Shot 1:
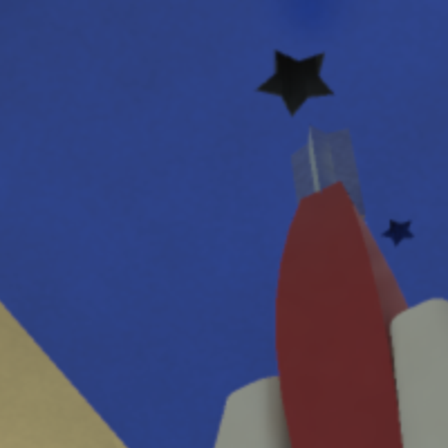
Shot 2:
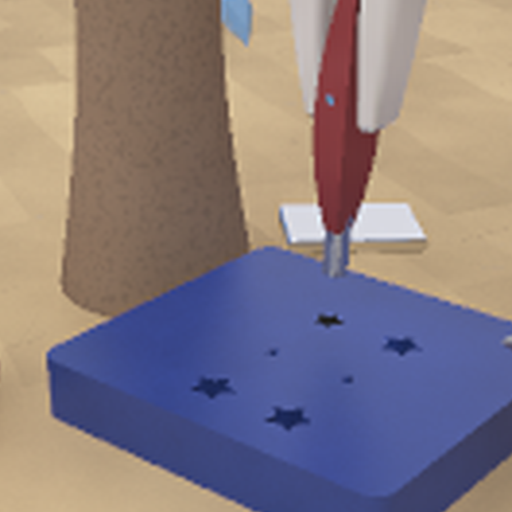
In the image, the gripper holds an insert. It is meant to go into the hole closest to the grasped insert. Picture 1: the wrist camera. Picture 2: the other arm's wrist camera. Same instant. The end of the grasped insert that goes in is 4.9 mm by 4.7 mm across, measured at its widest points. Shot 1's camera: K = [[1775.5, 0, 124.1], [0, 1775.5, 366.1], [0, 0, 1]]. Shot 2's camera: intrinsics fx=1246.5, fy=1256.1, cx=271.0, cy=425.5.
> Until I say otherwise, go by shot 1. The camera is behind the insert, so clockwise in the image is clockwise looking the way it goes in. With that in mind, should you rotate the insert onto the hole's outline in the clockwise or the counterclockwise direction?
Rotate it in the counterclockwise direction.

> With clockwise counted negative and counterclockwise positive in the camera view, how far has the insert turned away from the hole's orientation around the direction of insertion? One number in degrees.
-3.8°

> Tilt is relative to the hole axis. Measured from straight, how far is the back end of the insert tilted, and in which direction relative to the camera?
1.5°, toward the camera

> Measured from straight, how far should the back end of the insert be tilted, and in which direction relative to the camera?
1.5°, away from the camera

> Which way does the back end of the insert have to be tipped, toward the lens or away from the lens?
Away from the lens

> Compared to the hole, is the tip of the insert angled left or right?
Left.

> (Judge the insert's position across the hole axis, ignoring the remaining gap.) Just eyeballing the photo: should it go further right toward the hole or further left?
It should go further left.
